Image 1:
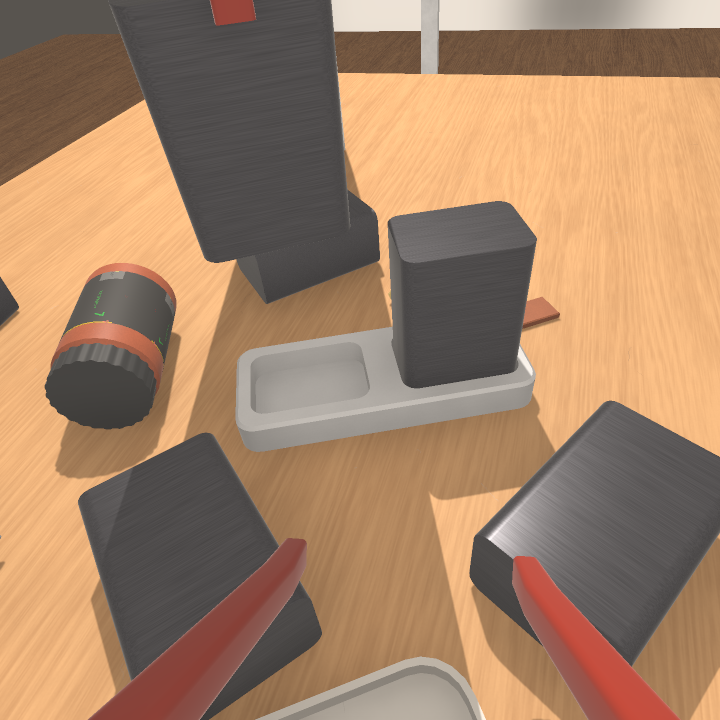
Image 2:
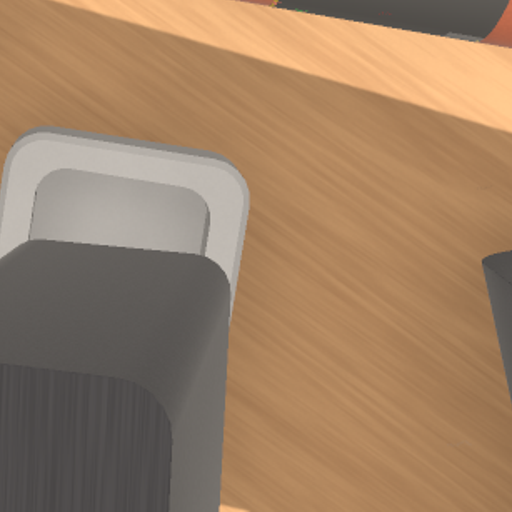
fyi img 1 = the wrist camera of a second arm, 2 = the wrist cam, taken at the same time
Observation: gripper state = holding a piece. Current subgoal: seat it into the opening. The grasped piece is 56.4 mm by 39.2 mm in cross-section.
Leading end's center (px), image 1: (271, 217)
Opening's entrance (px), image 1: (308, 375)
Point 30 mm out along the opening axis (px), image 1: (299, 330)
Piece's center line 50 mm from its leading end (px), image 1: (243, 89)
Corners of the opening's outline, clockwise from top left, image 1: (250, 357), (359, 340), (372, 396), (250, 416)
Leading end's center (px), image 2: (109, 405)
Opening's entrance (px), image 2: (107, 297)
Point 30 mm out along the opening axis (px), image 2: (107, 329)
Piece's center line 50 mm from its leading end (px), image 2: (50, 503)
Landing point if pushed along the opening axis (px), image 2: (108, 291)
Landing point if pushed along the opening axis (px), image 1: (305, 376)
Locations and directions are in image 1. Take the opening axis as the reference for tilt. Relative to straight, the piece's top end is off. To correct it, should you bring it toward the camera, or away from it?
away
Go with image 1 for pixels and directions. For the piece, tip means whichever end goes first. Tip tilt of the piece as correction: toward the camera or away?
As correction, the tip should be tilted 9° toward the camera.
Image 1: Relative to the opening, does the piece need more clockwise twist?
Yes.
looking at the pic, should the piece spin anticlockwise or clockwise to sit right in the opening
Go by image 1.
clockwise
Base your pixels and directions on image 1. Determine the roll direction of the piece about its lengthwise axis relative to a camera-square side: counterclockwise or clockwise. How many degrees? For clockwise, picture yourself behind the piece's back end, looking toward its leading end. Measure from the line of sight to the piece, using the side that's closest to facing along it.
Counterclockwise, 2°
